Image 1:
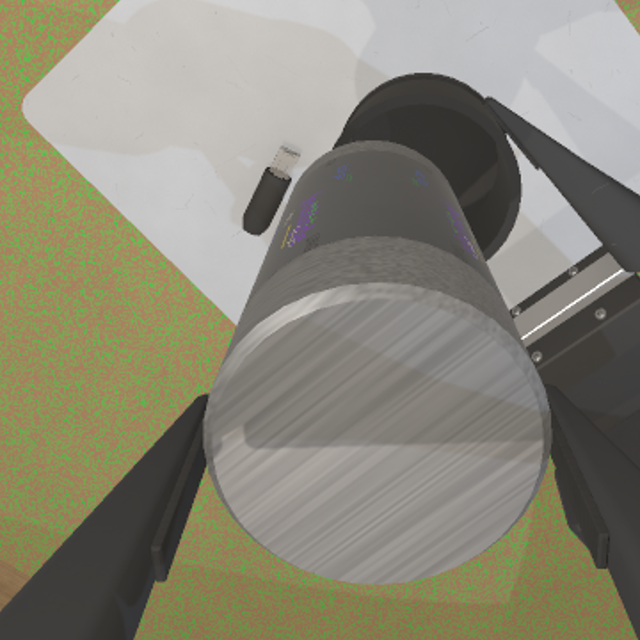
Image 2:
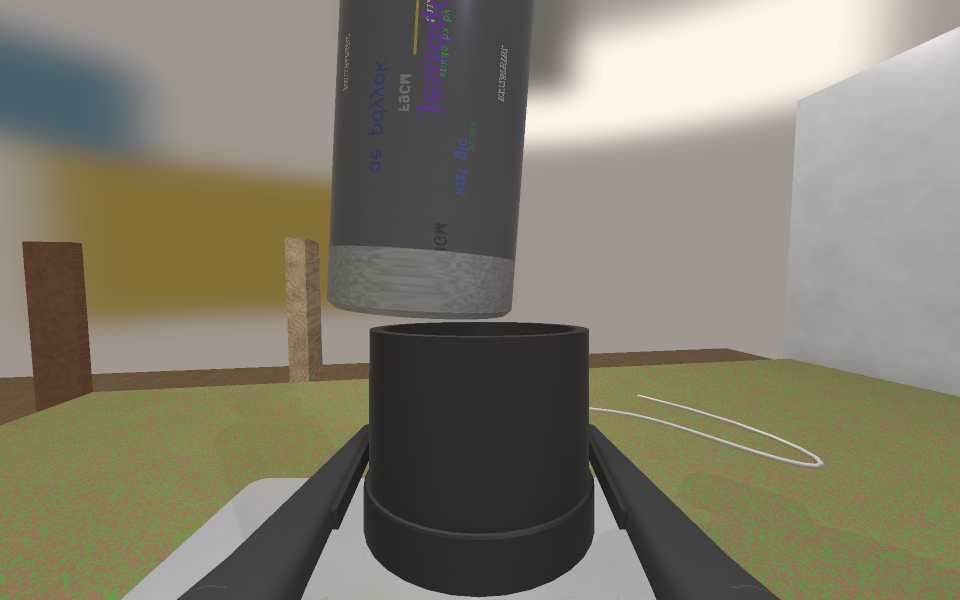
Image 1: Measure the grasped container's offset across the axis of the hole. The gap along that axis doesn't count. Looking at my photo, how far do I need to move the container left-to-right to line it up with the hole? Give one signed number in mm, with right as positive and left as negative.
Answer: +15.0 mm
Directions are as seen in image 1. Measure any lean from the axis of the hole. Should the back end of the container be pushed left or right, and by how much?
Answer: Left, 5.4°
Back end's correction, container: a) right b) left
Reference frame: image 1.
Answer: b
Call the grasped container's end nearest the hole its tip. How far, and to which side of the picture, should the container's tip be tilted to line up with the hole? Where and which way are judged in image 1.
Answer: 5.4° to the right
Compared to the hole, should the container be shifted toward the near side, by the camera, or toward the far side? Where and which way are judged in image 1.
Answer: Toward the near side, 12.5 mm.
